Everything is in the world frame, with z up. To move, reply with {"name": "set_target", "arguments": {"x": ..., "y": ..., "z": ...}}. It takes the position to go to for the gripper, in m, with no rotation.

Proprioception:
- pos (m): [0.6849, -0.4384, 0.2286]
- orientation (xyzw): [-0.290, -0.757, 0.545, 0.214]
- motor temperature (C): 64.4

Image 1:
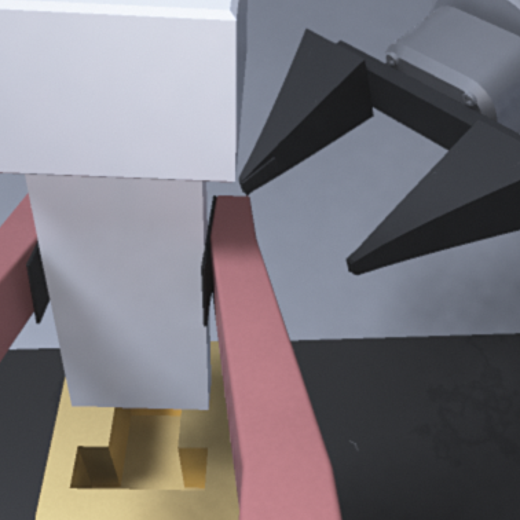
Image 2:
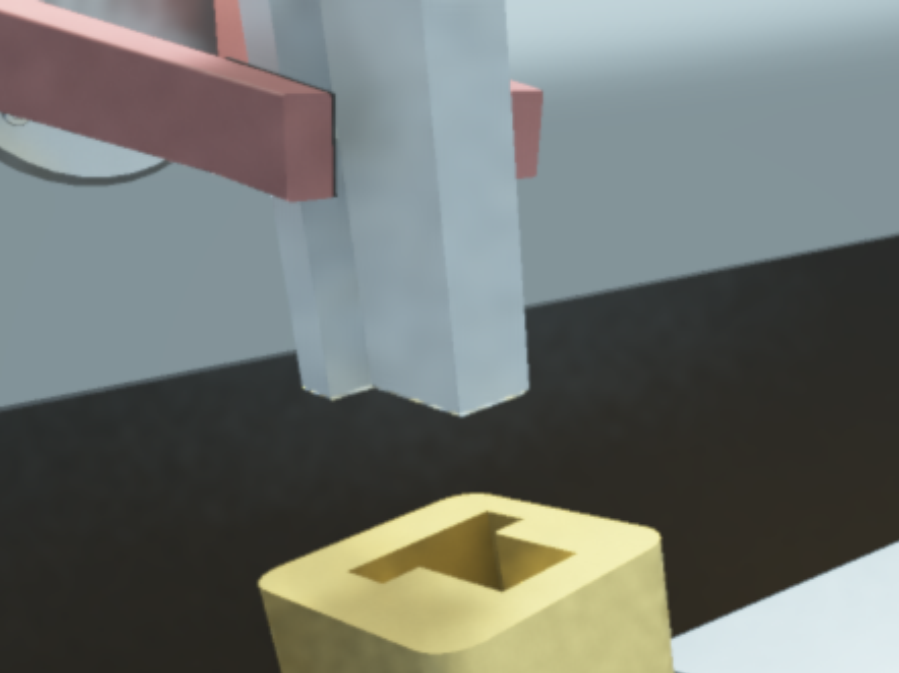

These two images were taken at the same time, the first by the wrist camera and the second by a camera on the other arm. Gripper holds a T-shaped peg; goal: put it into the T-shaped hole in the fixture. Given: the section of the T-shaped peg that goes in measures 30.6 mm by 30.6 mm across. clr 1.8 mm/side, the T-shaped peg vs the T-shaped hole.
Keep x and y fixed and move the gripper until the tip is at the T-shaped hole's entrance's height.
{"name": "set_target", "arguments": {"x": 0.6849, "y": -0.4384, "z": 0.1960}}
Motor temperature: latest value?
64.4 C
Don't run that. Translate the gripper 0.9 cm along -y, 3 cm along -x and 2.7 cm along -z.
{"name": "set_target", "arguments": {"x": 0.6549, "y": -0.4474, "z": 0.2016}}
